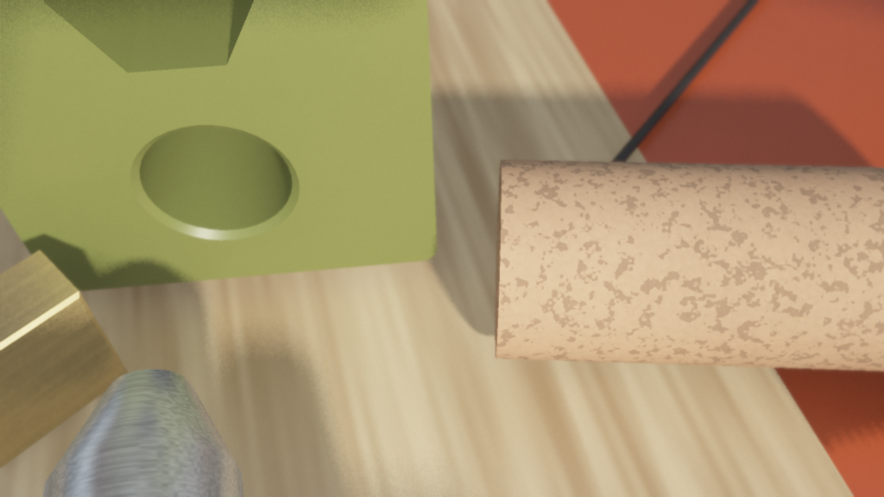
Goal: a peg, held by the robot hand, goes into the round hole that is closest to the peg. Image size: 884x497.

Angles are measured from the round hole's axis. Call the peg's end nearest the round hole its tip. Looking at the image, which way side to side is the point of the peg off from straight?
Left
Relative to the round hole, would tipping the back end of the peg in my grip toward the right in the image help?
No
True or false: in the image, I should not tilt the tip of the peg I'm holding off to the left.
True
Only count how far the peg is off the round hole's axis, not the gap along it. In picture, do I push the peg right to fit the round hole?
Yes
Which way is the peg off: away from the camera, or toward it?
away
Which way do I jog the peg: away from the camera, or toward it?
toward
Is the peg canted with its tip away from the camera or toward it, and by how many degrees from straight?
Tip away from the camera, 2°
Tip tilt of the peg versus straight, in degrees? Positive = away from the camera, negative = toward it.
+2°
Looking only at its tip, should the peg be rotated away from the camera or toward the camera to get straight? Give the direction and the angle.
Toward the camera, 2°
